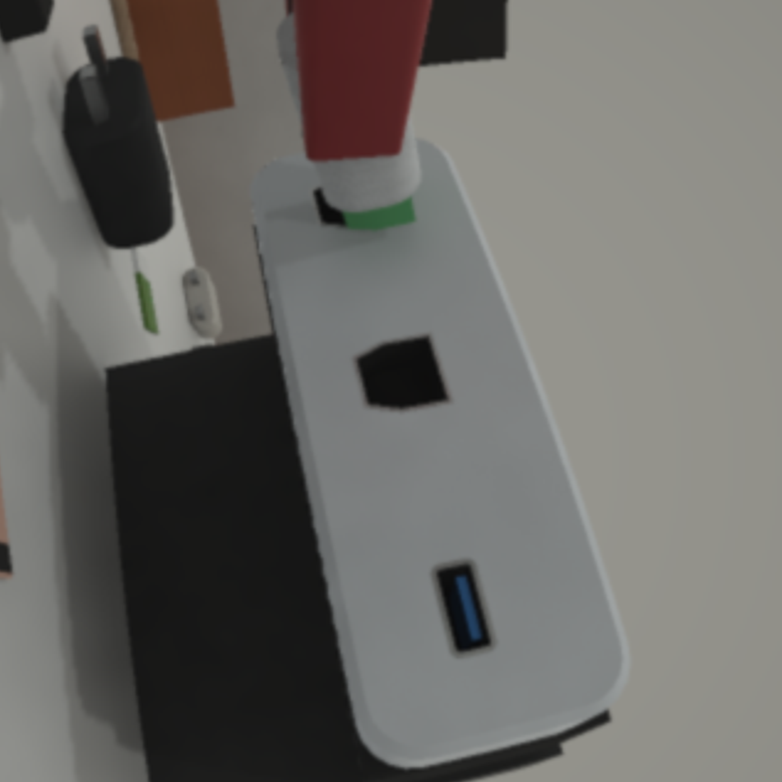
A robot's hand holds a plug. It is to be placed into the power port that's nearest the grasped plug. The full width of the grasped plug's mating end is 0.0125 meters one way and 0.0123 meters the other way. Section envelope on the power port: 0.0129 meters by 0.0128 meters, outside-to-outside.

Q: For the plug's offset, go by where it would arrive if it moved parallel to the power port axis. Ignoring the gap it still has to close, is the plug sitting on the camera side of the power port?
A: Yes

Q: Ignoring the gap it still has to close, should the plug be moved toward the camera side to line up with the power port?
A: No

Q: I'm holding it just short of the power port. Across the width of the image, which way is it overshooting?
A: To the right.

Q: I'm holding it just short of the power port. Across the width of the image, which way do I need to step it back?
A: To the left.

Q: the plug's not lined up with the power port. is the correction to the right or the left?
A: to the left

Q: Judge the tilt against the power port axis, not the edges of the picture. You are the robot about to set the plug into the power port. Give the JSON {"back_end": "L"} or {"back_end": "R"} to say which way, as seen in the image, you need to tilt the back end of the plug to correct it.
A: {"back_end": "R"}

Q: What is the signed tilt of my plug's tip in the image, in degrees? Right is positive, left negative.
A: 9°
